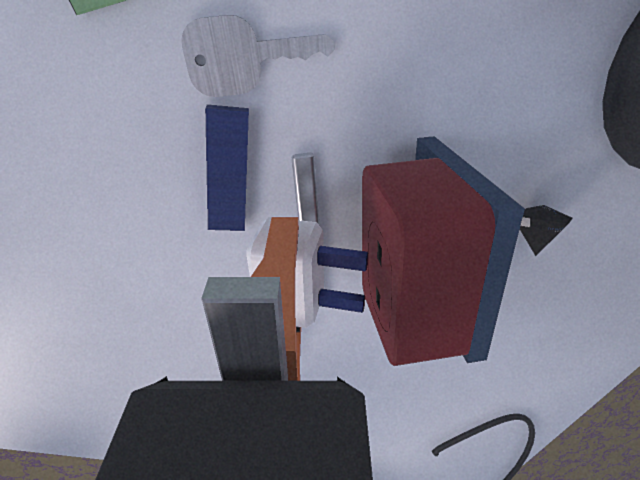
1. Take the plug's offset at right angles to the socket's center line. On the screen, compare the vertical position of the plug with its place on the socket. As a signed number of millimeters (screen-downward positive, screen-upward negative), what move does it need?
-2.0 mm
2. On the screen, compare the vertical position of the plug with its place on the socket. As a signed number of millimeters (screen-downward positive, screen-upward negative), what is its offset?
+2.0 mm
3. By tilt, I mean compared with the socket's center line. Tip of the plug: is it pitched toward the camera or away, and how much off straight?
Toward, 15°
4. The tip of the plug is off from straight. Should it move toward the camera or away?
away
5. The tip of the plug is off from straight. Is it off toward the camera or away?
toward
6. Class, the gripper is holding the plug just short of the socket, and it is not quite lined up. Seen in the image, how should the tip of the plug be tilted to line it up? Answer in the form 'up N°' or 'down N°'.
up 16°
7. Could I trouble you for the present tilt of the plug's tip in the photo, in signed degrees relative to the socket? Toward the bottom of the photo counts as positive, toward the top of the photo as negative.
+16°
